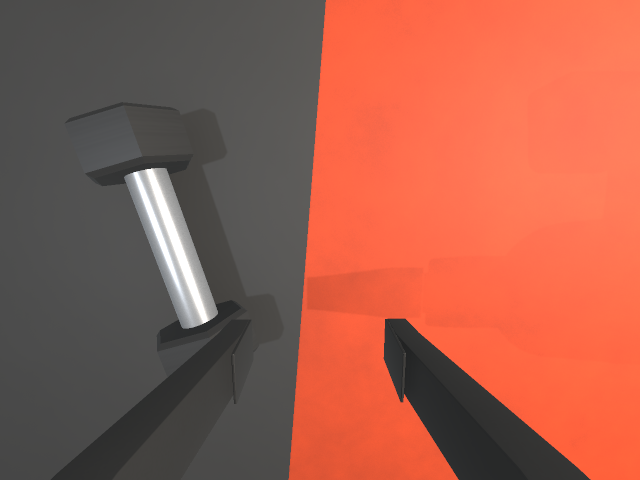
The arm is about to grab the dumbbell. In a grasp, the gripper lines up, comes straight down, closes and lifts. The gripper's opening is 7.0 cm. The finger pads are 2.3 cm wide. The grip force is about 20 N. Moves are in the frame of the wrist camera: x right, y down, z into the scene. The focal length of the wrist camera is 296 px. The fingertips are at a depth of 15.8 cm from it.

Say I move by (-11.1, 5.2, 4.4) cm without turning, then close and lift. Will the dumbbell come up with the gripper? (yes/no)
no

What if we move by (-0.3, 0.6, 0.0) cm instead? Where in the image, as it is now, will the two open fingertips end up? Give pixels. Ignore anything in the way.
(246, 351) and (378, 350)

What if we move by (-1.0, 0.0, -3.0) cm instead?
(214, 363) and (376, 361)
